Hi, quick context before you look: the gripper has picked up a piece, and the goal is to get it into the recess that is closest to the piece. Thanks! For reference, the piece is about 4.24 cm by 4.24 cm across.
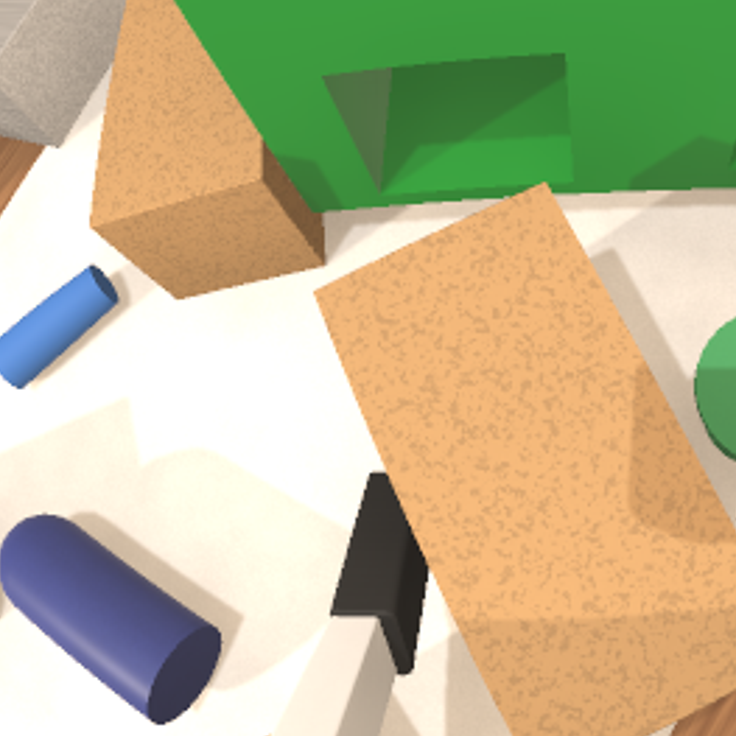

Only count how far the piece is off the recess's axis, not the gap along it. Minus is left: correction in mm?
1.0 mm

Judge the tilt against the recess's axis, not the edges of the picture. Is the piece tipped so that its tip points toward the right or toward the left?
Its tip points toward the left.

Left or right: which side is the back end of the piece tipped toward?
Right

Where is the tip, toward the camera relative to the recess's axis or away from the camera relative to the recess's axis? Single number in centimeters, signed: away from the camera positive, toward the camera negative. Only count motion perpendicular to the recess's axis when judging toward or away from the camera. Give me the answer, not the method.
+0.86

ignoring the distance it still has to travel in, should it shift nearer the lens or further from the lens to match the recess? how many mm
nearer the lens, 8.6 mm

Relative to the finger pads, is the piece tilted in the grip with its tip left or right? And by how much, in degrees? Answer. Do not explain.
left, 24°
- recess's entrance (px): (459, 132)
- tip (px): (449, 282)
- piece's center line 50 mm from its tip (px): (567, 524)
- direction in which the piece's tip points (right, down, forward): [-0.44, -0.86, 0.26]

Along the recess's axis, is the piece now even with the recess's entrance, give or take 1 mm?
no
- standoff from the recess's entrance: 2.84 cm
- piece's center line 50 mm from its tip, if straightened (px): (448, 552)
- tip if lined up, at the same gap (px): (455, 263)
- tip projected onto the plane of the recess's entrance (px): (453, 156)
